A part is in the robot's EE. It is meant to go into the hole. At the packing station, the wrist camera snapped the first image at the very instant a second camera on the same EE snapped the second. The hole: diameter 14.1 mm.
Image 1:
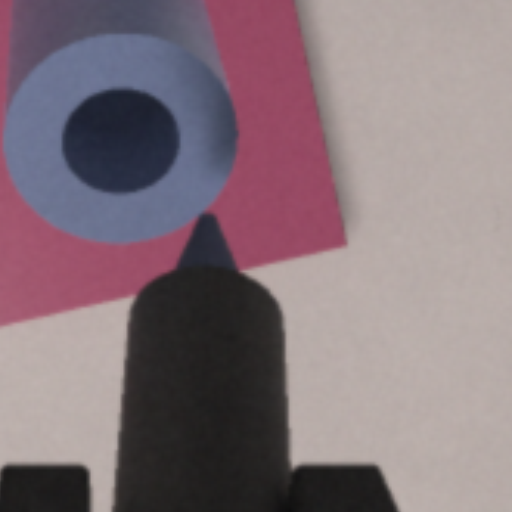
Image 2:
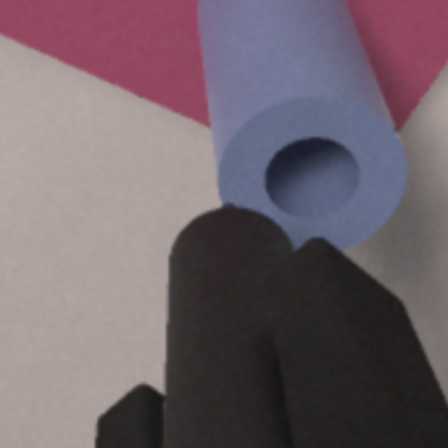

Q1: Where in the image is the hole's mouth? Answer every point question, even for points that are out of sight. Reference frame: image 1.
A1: (120, 141)
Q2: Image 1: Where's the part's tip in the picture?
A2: (207, 219)
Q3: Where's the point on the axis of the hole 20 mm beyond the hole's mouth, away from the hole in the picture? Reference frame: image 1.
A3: (129, 227)
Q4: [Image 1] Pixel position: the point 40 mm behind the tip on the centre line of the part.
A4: (202, 486)
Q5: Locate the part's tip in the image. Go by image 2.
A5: (228, 209)
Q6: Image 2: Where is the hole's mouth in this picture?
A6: (312, 178)
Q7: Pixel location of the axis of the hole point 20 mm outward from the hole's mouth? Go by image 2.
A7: (333, 262)
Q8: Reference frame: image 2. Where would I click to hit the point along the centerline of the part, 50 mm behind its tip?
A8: (243, 407)
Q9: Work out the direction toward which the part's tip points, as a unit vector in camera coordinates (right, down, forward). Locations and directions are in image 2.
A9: [0.05, -0.24, 0.97]
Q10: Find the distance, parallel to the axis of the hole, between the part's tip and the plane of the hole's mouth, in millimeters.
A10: 5 mm
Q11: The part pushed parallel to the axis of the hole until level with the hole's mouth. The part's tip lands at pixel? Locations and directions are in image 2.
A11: (225, 191)
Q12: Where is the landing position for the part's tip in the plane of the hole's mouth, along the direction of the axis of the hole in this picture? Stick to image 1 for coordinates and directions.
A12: (203, 199)
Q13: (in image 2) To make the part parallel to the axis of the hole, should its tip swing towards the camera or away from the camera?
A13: towards
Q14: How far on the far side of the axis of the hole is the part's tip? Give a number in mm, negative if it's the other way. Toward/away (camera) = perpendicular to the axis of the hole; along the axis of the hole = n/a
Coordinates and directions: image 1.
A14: 9
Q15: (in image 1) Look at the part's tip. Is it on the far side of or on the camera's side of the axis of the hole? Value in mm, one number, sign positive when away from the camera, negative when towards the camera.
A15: 9
